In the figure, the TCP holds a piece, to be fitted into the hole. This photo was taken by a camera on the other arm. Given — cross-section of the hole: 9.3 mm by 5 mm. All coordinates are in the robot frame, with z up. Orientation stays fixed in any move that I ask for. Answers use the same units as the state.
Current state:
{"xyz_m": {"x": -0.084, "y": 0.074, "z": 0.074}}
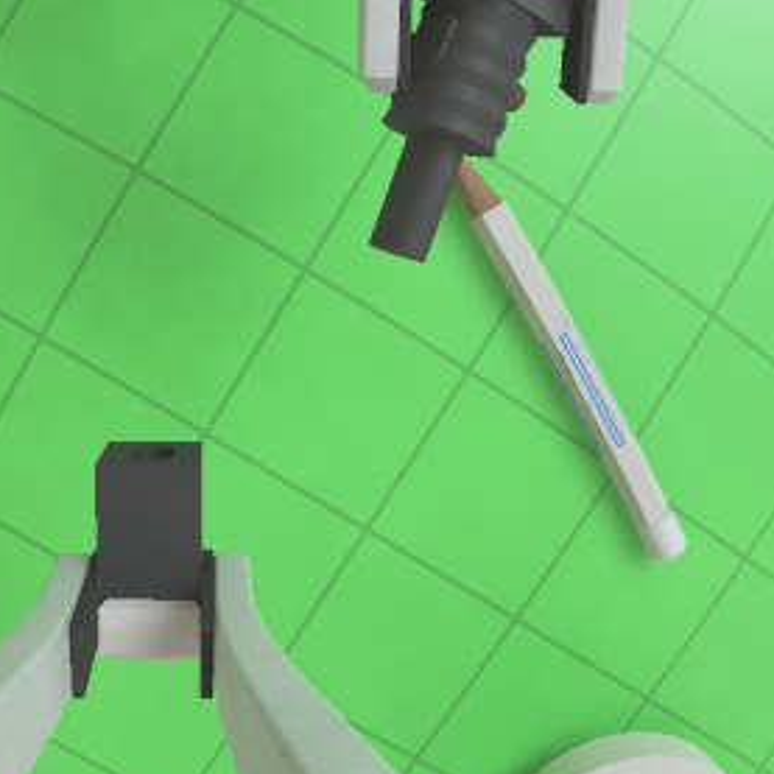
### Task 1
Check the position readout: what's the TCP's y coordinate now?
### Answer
0.074
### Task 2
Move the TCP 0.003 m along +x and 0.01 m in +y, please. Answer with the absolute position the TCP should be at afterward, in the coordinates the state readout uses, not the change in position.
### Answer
{"x": -0.081, "y": 0.084, "z": 0.074}
